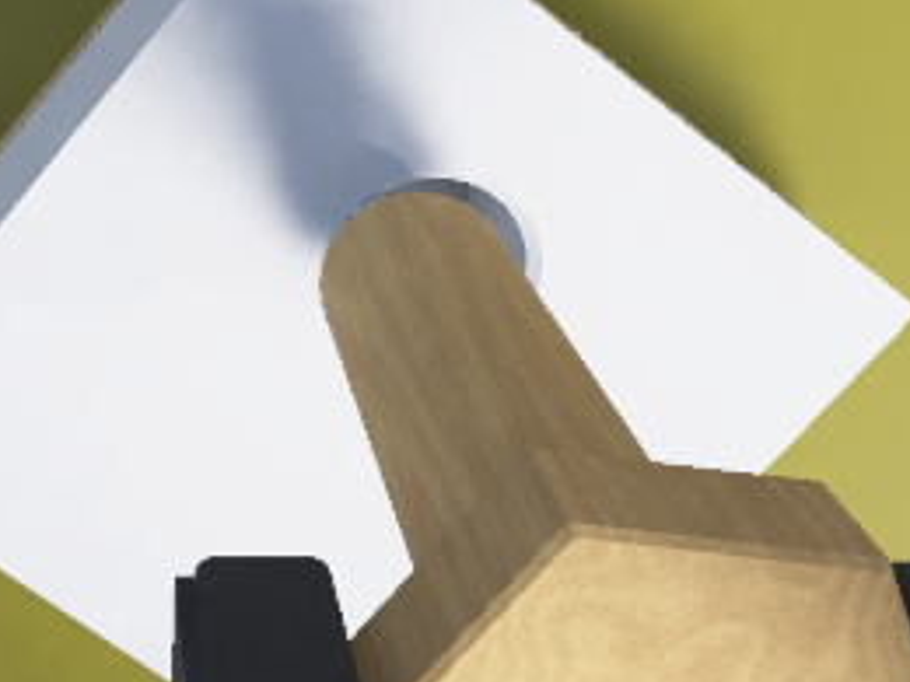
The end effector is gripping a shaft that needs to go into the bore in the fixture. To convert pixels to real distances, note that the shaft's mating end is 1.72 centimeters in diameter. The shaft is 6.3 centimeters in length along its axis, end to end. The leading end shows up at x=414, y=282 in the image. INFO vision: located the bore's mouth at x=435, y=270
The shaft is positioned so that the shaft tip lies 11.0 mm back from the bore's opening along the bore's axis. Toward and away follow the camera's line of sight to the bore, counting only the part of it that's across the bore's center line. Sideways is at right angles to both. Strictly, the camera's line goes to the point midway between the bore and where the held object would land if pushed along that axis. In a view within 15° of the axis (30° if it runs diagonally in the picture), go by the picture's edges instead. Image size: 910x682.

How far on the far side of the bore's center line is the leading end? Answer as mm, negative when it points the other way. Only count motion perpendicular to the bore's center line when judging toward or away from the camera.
-5.4
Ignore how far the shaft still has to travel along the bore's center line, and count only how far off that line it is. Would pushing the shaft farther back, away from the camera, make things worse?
No
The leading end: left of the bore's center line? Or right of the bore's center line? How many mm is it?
left, 2.3 mm
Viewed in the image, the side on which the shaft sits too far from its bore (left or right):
Left
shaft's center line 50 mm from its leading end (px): x=589, y=629
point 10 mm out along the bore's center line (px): x=460, y=315
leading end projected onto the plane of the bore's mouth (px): x=390, y=235
